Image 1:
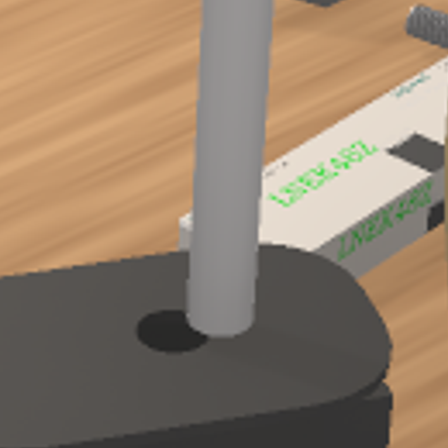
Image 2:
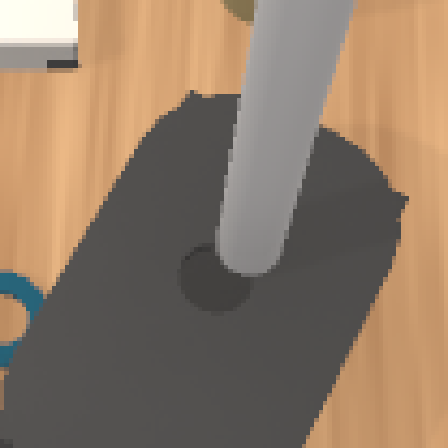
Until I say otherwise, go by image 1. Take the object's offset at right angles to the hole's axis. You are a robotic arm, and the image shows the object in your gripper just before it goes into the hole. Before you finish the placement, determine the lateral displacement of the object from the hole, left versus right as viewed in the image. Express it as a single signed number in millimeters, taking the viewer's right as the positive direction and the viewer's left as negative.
+6.2 mm
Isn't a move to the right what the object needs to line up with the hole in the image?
No
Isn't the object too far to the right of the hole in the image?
Yes
